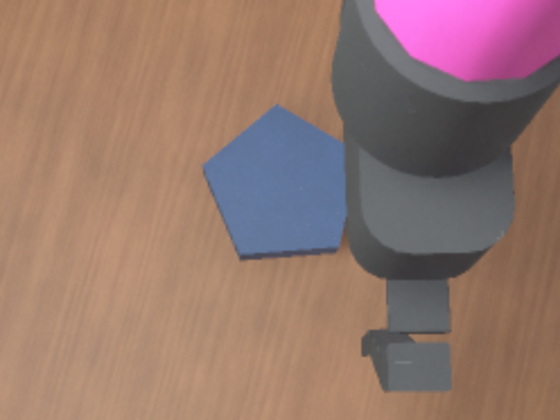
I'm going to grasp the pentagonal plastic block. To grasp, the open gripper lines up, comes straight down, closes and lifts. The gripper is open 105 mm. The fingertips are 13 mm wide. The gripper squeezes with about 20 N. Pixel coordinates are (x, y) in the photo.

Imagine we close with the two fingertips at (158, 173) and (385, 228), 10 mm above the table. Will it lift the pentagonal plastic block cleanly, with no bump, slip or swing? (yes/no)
yes
